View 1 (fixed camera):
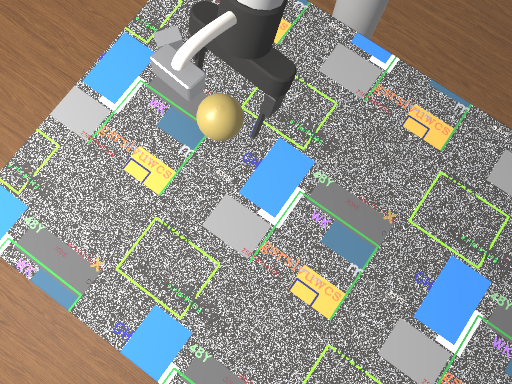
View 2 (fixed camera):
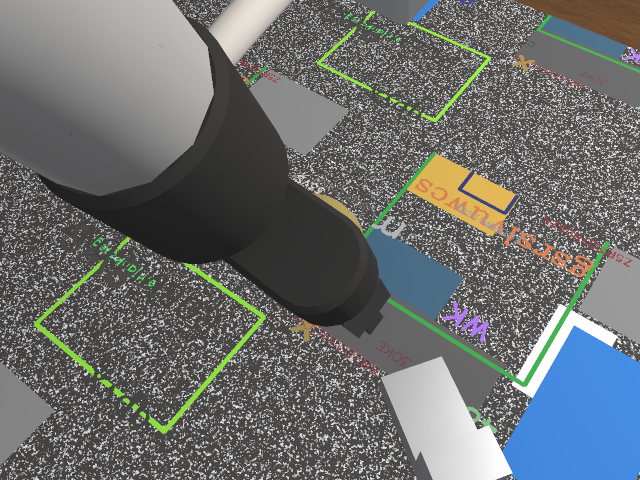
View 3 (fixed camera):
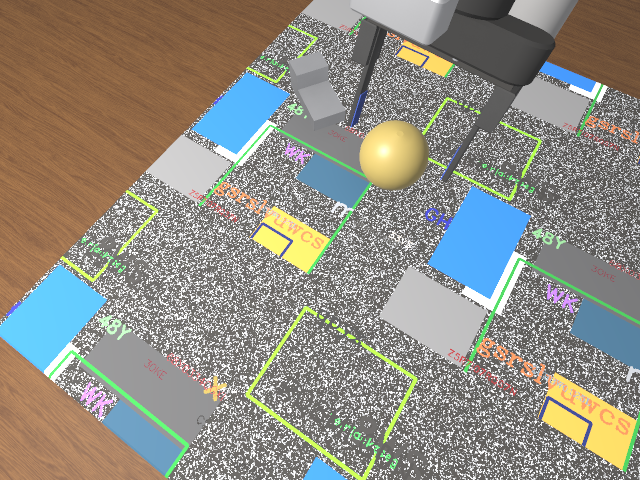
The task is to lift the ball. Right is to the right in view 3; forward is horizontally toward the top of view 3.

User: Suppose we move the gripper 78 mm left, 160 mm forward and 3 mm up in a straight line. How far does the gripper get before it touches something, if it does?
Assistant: About 24 mm
